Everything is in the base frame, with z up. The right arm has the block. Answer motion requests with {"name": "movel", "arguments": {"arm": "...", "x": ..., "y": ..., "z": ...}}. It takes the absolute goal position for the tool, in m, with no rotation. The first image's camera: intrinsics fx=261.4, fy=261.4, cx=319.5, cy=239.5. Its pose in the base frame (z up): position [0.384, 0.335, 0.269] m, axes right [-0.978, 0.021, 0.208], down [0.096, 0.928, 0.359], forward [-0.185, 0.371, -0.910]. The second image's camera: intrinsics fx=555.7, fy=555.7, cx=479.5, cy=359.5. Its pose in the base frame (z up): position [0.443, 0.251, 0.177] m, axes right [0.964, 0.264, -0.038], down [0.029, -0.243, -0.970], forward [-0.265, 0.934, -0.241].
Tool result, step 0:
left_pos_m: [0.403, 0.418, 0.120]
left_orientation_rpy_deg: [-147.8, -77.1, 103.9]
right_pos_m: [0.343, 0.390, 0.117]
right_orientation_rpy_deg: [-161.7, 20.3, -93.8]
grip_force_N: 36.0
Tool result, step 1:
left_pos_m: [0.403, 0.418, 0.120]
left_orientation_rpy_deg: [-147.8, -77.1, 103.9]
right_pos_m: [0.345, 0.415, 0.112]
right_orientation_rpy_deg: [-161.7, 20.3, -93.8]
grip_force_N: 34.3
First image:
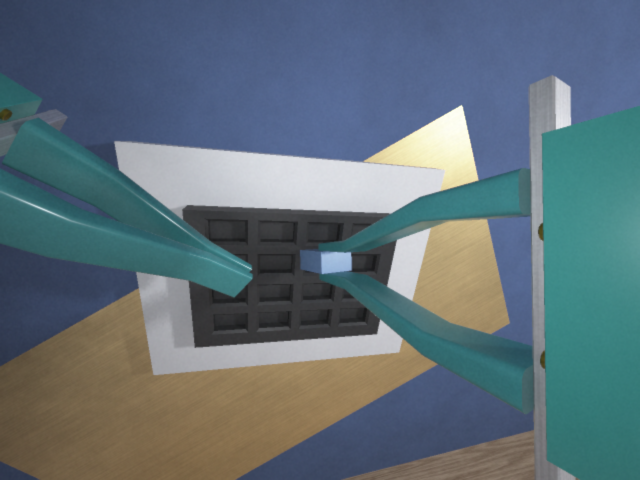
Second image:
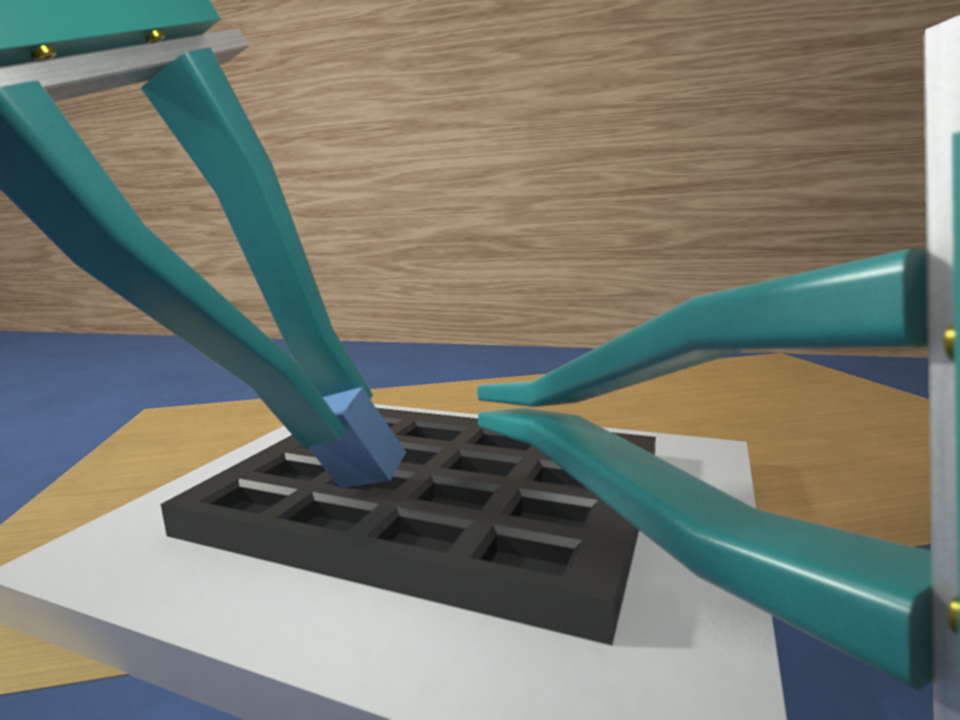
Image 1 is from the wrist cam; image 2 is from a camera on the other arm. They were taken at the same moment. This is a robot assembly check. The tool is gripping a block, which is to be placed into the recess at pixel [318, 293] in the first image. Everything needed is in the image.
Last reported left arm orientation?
[-147.8, -77.1, 103.9]

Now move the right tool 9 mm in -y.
{"name": "movel", "arguments": {"arm": "right", "x": 0.345, "y": 0.406, "z": 0.112}}
